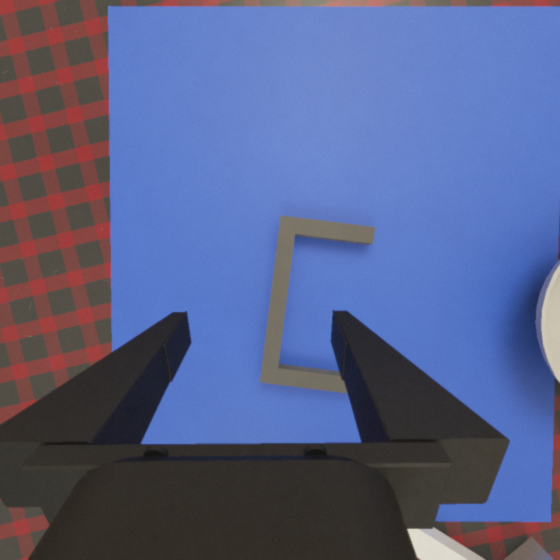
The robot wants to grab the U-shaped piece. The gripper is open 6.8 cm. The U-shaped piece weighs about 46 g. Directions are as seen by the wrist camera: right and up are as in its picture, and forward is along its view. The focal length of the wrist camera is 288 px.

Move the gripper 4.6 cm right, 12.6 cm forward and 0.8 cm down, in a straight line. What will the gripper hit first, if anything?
The U-shaped piece

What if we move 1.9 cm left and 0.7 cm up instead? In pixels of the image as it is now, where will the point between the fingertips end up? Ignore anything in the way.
[220, 311]

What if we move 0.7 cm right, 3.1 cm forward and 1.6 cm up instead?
[275, 290]
